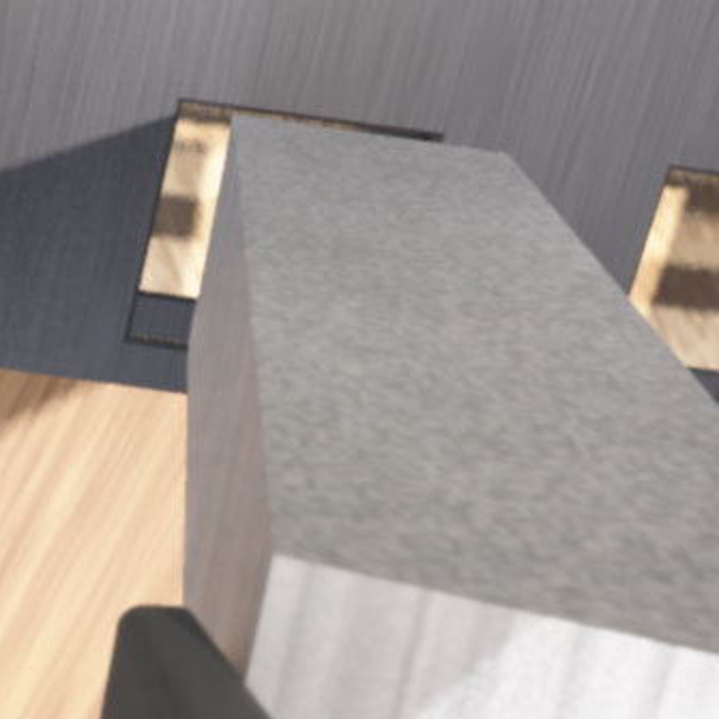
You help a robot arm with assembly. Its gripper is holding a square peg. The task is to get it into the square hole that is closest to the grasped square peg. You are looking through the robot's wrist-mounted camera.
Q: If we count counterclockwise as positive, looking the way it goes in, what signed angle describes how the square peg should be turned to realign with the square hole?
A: -2°
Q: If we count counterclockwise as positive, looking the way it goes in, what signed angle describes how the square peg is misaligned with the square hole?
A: 2°
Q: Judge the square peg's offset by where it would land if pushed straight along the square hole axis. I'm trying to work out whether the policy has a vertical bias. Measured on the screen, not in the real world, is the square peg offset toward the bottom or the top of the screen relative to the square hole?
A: Top
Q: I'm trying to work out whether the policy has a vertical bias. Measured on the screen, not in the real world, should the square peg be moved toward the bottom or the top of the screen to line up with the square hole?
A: Bottom
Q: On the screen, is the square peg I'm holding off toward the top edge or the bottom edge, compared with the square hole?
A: top
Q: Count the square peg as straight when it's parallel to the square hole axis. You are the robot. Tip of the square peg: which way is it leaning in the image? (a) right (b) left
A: a
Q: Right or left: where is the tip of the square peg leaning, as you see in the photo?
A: right
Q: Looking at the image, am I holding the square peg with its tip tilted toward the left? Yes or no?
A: No
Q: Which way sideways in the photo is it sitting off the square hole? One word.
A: right
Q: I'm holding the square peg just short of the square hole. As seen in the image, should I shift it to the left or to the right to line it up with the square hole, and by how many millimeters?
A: To the left, 2 mm
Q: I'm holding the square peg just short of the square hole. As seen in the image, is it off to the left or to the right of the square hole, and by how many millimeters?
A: To the right, 2 mm
